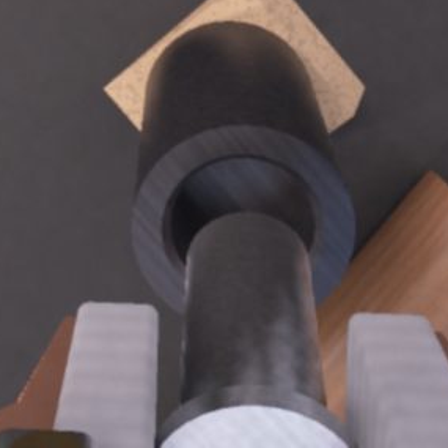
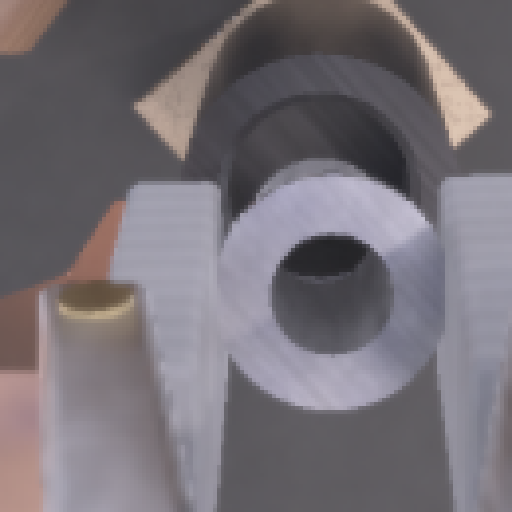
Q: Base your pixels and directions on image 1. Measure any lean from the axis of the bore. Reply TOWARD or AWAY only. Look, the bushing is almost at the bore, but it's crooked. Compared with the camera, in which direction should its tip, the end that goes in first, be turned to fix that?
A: AWAY

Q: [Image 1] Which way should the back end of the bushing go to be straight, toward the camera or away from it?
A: Toward the camera, by 6°.

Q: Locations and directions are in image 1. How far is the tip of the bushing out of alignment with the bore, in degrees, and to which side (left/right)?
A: 3 degrees, right

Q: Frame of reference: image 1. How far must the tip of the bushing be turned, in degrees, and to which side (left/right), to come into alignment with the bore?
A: 3 degrees, left

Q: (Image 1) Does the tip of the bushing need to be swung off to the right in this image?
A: No.

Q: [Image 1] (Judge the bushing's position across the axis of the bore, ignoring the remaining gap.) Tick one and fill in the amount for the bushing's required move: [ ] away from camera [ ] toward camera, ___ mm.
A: Away from camera, 1.1 mm

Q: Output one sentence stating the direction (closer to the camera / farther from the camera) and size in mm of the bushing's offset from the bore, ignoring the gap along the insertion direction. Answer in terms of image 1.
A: The bushing is 1.1 mm closer to the camera.

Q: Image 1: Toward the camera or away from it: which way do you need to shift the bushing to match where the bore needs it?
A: Away
